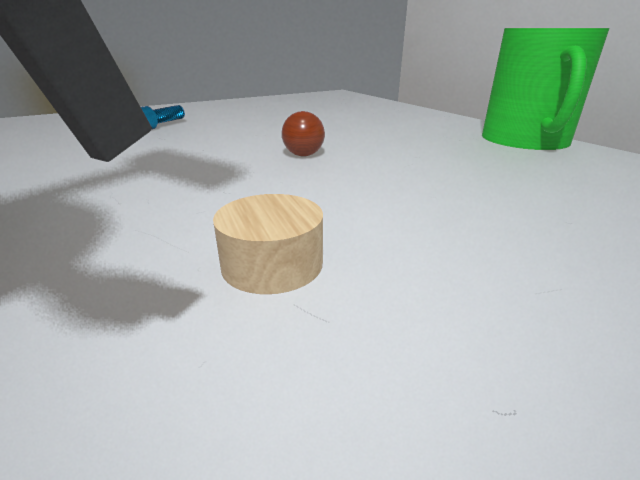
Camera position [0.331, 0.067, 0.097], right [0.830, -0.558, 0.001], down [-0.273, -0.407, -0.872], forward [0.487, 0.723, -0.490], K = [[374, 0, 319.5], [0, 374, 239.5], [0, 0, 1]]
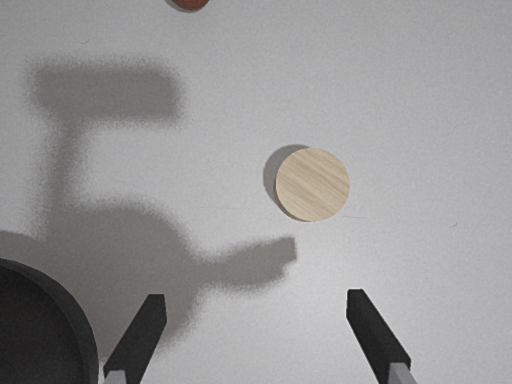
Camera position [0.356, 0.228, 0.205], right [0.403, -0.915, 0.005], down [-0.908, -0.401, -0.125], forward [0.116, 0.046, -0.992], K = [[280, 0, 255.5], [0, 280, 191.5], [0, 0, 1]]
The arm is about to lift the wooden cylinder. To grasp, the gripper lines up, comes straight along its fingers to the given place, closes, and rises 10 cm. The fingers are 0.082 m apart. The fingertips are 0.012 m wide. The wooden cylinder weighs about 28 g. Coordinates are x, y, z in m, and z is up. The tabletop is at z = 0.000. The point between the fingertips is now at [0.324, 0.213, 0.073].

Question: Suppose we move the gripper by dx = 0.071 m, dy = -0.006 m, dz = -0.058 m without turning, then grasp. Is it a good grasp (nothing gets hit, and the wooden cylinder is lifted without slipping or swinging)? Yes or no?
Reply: Yes

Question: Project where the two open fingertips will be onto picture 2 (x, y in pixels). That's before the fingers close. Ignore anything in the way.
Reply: [245, 188] and [364, 185]

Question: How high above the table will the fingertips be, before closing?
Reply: 0.015 m
